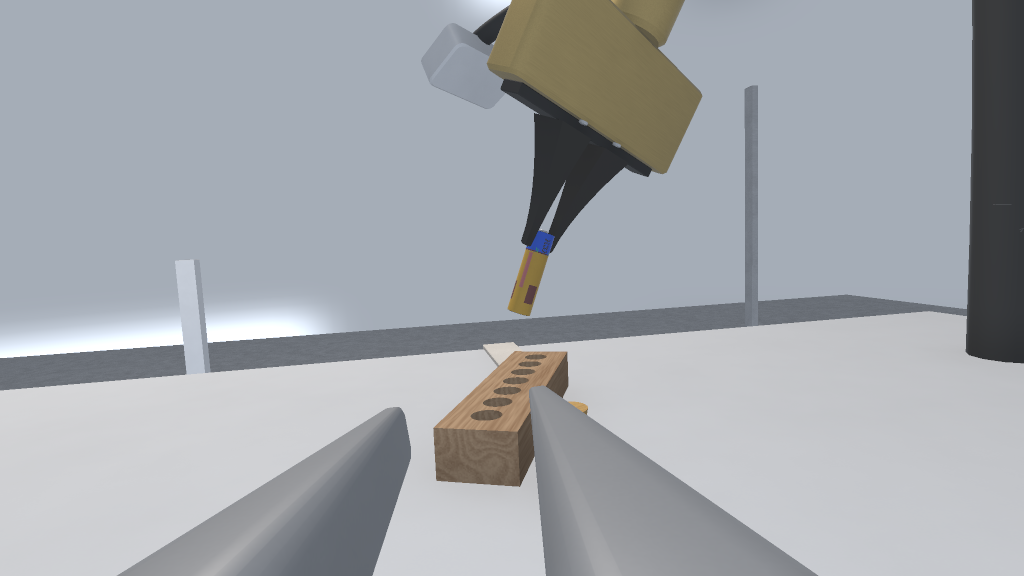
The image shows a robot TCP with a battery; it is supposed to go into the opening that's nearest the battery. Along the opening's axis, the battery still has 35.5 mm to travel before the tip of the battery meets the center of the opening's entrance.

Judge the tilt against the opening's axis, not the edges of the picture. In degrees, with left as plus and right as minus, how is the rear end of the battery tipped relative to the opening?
-19.5°

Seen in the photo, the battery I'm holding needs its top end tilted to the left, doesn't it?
Yes

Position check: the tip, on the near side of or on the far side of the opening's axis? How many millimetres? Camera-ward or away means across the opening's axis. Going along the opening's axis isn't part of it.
Unclear from this view: somewhere between 2.0 mm to the near side and 8.0 mm to the far side. I'd look again from closer, or from another side.

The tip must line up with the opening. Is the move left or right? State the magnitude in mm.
1.4 mm right

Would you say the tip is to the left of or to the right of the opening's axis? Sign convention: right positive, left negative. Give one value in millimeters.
-1.4

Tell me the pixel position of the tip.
(518,312)

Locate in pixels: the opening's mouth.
(523,371)

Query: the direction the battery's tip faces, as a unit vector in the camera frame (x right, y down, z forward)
[-0.29, 0.95, 0.05]

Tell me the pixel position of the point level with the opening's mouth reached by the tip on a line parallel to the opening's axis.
(520,370)

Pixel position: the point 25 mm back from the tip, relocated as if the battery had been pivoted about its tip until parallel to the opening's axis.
(516,271)
